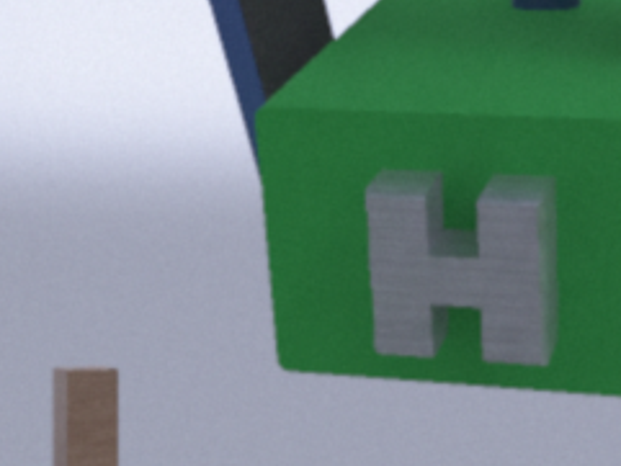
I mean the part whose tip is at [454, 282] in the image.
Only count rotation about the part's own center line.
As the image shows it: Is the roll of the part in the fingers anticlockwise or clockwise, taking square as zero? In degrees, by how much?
clockwise, 10.4°
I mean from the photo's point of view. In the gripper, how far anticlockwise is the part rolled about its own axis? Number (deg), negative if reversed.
-10.4
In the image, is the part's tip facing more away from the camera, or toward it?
toward
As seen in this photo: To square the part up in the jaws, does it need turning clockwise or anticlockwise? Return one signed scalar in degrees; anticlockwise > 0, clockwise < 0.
10.4
